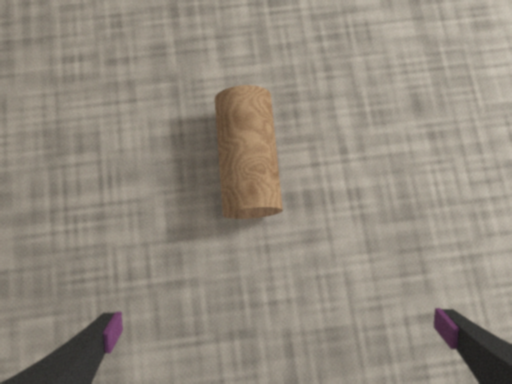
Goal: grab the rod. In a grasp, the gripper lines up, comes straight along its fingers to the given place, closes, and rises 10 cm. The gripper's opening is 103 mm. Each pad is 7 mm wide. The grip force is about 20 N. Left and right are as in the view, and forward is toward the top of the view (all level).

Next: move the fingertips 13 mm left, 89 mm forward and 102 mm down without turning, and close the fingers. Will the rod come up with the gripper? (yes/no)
no

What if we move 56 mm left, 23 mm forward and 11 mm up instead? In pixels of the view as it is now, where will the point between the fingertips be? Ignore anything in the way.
(103, 244)
